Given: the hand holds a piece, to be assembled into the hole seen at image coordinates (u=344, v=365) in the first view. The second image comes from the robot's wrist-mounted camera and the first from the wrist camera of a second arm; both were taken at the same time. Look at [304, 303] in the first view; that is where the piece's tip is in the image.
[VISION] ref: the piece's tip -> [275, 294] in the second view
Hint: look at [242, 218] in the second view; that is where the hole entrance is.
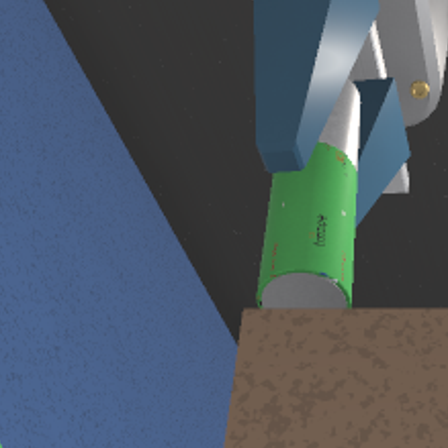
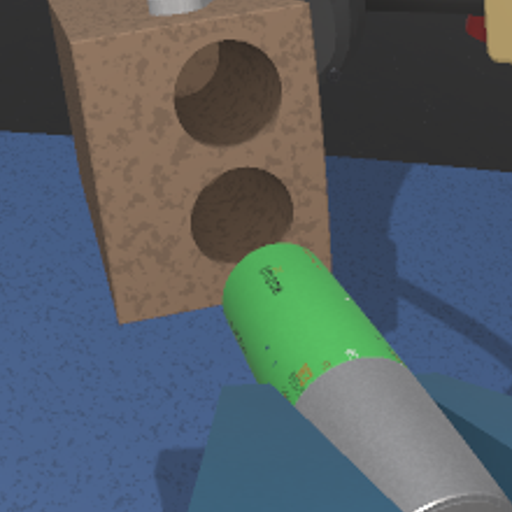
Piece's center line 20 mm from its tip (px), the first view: [310, 232]
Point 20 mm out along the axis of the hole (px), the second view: [276, 263]
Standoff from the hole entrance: 14.3 mm
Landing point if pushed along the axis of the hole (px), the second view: [252, 260]
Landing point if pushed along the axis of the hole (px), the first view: [299, 362]
